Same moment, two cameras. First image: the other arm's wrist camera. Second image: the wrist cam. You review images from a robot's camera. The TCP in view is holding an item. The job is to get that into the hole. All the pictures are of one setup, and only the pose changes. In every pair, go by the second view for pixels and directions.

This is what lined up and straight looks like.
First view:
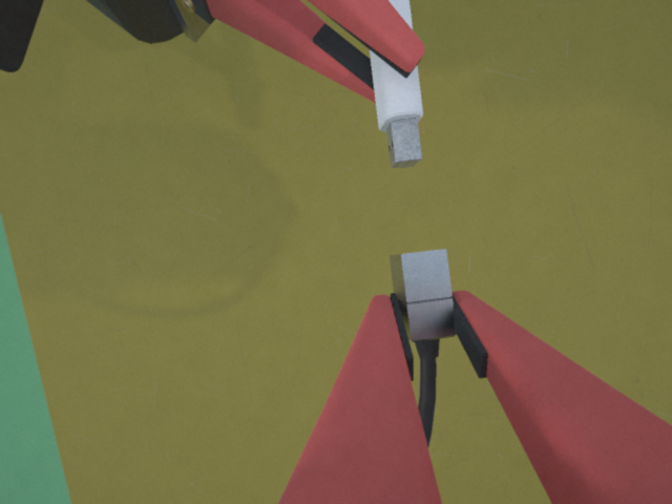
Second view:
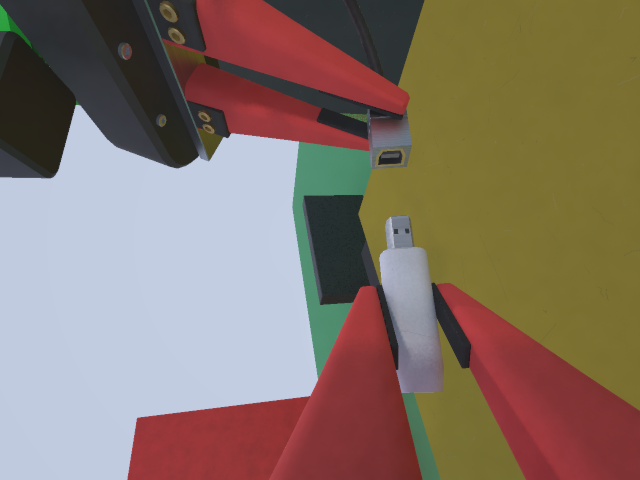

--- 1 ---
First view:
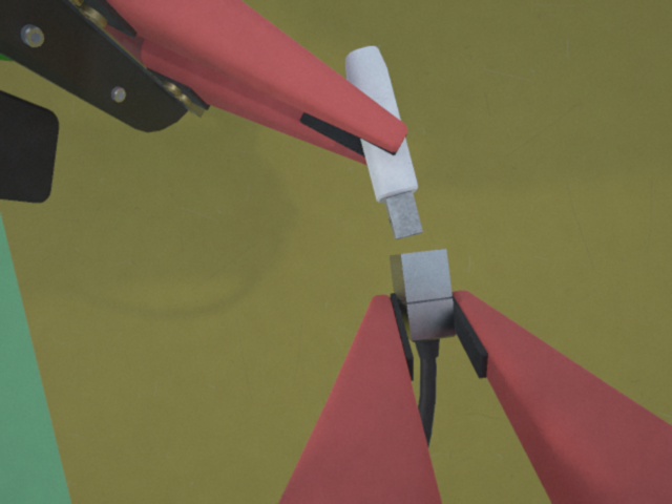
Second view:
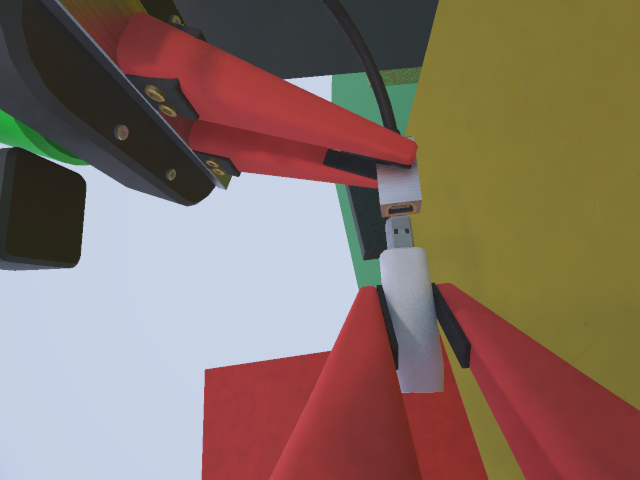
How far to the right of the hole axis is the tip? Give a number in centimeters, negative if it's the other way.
-0.12
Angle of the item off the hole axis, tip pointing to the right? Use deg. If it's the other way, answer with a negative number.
-1

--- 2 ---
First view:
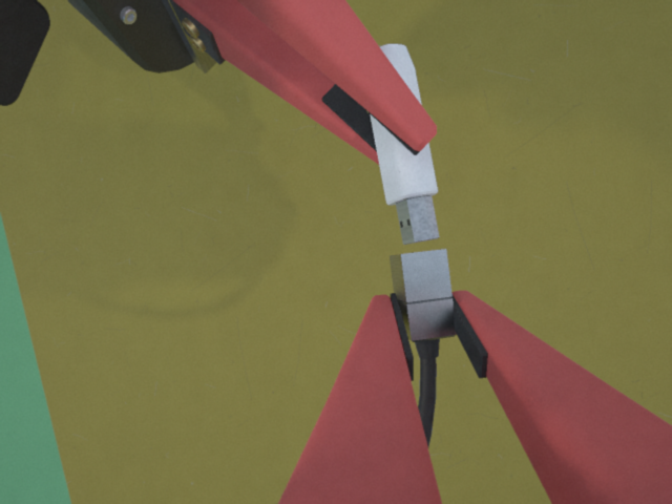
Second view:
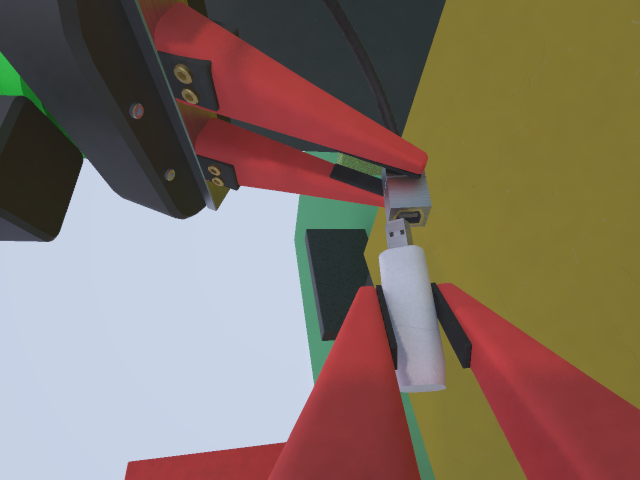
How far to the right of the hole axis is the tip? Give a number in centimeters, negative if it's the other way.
-0.42
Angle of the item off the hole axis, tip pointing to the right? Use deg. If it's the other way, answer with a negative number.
-1

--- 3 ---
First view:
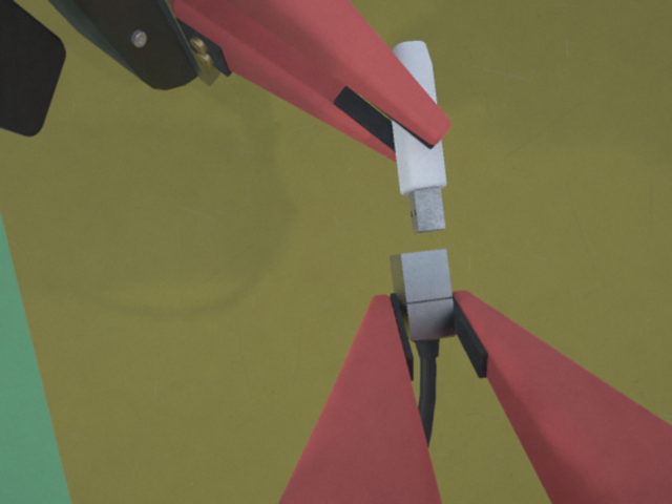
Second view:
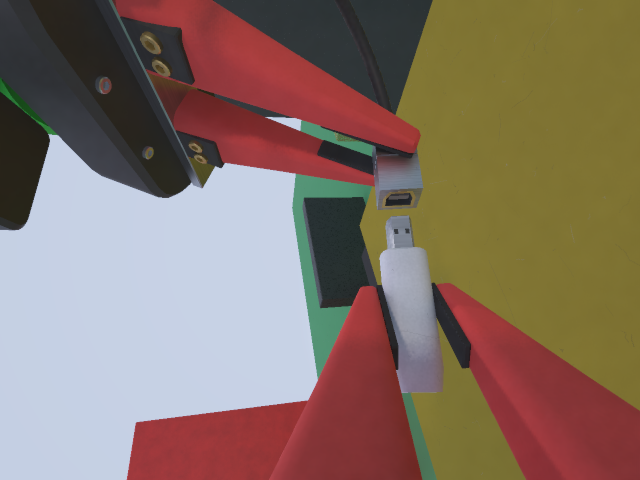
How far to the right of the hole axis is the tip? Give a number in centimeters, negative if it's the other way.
-0.10
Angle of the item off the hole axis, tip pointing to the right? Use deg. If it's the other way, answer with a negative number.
0
